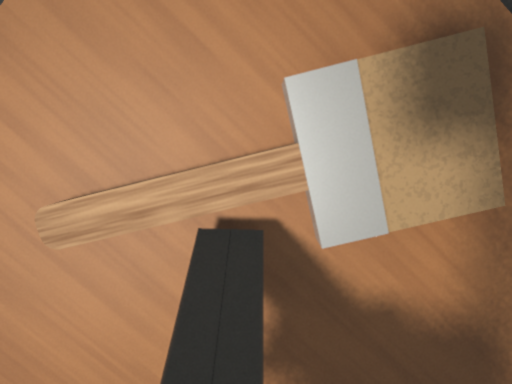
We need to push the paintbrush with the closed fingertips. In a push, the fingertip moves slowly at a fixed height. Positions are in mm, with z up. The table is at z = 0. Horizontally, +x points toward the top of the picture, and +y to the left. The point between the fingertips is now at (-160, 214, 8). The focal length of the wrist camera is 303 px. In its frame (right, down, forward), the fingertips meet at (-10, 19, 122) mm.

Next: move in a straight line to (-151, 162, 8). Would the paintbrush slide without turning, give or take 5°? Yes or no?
No

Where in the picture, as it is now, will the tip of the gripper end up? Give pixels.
(363, 219)

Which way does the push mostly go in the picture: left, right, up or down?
right

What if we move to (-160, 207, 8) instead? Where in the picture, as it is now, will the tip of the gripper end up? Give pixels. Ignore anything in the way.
(250, 240)

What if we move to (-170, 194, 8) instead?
(281, 263)

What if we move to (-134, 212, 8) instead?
(237, 176)
